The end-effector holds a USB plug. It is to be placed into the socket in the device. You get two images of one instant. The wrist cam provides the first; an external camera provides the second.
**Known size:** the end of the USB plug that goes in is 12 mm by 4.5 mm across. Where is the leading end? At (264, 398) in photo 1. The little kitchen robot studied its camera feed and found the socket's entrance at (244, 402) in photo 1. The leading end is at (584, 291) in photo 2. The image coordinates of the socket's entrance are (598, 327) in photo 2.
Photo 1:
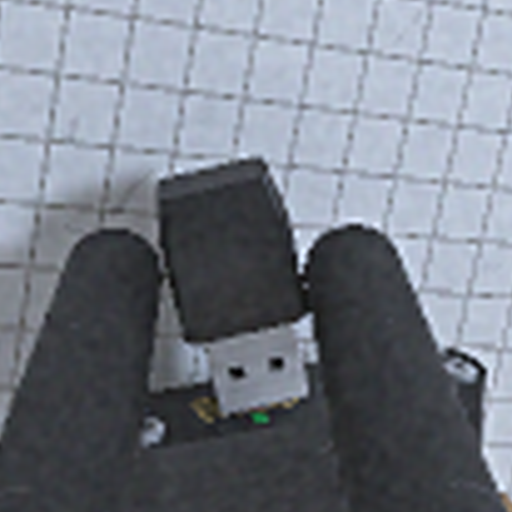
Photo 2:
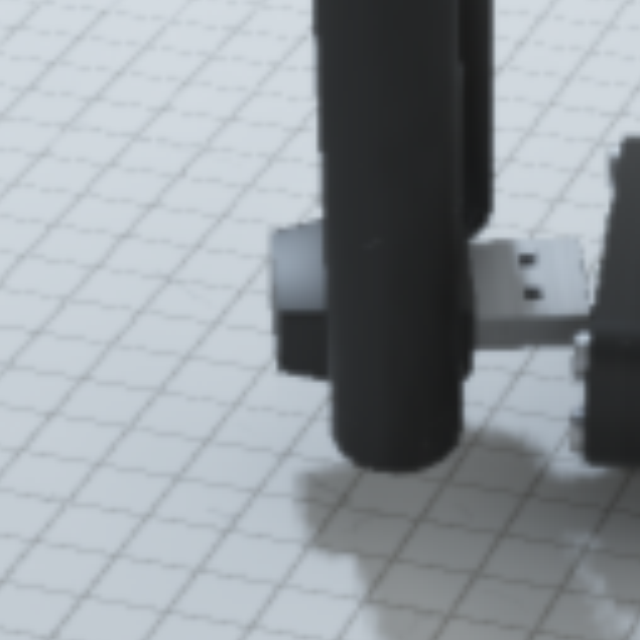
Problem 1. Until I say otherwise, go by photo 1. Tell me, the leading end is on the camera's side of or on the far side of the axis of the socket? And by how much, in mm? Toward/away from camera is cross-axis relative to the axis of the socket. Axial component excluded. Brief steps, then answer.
Photo 1: leading end at (264, 398), socket at (244, 402)
Photo 2: leading end at (584, 291), socket at (598, 327)
Let g be the gap along the axis, d the offset away from photo 1's camera, and s the offset to the right in photo 1
s ≈ 2.6 mm
In photo 1 it looks 0.5 mm out along the axis: 0.9 g + 0.44 d = 0.5
In photo 2 it looks -3.4 mm across the axis (down is positive): 0.68 d - 0.73 s = -3.4
Solving: g = 1.6 mm, d = -2.2 mm
=> Camera's side, 2.2 mm
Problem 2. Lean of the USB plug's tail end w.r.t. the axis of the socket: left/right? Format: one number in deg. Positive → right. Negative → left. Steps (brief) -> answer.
Leading end at (264, 398)
30 mm back along its center line: (215, 191)
If it were straight, that would be at (262, 181)
The difference has a component of 46.8 px left
At about 8.02 px/mm, that's 46.8 / 8.02 = 5.8 mm
Its tail end leans asin(5.8 / 30) = 11° that way, so its leading end points right
=> -11
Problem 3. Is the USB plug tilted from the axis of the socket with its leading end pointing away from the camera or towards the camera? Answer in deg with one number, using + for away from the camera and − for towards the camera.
4
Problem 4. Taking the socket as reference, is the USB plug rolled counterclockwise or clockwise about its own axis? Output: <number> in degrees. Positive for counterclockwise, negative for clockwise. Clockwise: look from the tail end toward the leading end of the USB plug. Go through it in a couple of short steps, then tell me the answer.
Across its leading end, its midline runs from (220, 408) to (307, 387)
Matched to the socket, that would run from (222, 414) to (304, 382)
So it's rolled about 16° clockwise
=> -16
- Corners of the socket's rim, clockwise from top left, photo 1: (193, 402), (280, 386), (295, 401), (206, 418)
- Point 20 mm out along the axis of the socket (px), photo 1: (242, 262)
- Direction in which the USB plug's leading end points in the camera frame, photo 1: [0.21, 0.91, 0.36]
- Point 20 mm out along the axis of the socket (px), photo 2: (403, 314)
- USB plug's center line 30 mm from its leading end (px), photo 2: (292, 301)
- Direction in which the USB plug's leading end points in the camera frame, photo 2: [1.00, -0.04, 0.05]
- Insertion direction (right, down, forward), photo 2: [0.99, 0.08, -0.12]
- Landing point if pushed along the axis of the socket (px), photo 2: (600, 292)
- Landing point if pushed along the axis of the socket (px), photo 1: (264, 409)
